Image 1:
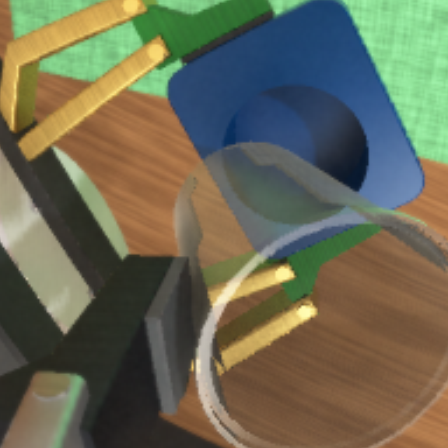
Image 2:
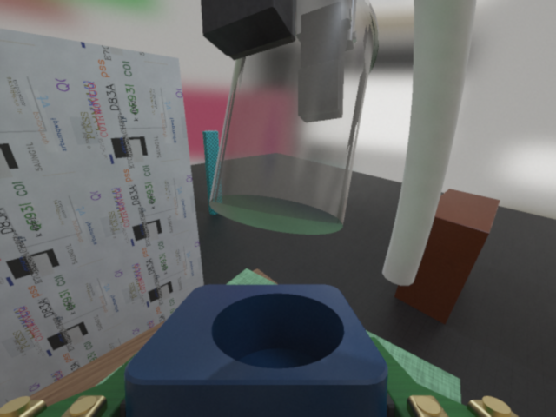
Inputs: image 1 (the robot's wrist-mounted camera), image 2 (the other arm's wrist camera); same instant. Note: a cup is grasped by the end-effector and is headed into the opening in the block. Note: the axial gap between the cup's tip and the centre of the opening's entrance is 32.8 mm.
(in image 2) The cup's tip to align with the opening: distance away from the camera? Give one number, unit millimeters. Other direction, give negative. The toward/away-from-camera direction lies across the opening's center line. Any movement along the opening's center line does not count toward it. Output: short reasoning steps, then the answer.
Image 2: leading end at [275, 218], opening at [277, 320]
Image 1: leading end at [249, 215], opening at [294, 157]
Let g be the gap along the axis, d the offset away from image 2's camera, and s the offset to the right in image 2
s ≈ -0.7 mm
In image 2 it looks 24.2 mm out along the axis: 0.87 g + 0.49 d = 24.2
In image 1 it looks 15.1 mm out along the axis: 0.31 g - 0.6 d + 0.74 s = 15.1
Solving: g = 32.9 mm, d = -9.0 mm
Final answer: 9.0
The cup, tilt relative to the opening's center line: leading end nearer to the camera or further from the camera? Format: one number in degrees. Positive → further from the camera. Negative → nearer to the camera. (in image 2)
-20
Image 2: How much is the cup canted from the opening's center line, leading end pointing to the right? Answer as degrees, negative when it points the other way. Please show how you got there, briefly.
Leading end at [275, 218]
50 mm back along its center line: [301, 71]
If it were straight, that would be at [275, 21]
The difference has a component of 29.1 px to the right
At about 3.47 px/mm, that's 29.1 / 3.47 = 8.4 mm
Its rear end leans asin(8.4 / 50) = 10° that way, so its leading end points to the left
Final answer: -10
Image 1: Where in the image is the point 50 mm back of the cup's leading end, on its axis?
[328, 328]
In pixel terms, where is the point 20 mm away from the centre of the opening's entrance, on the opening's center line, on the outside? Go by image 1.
[289, 182]
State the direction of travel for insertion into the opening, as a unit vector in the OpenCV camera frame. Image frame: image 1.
[0.00, -0.39, 0.92]
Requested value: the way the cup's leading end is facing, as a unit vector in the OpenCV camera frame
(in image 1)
[-0.37, -0.36, 0.85]
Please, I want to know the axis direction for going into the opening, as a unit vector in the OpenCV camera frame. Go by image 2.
[0.00, 1.00, 0.06]
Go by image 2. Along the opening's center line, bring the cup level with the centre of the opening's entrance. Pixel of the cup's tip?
[275, 338]
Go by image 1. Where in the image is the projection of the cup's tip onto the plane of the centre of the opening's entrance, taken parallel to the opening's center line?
[264, 169]
